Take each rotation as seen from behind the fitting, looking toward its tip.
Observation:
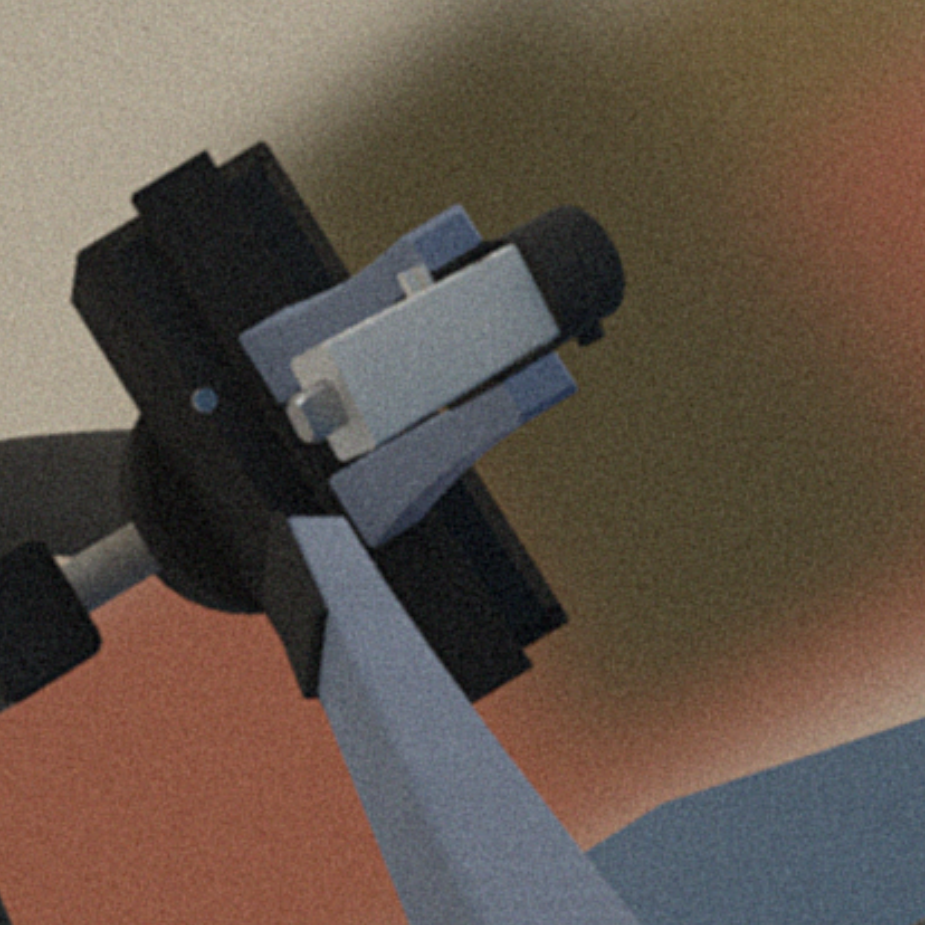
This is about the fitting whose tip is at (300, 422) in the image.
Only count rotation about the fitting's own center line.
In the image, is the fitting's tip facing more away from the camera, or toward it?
toward
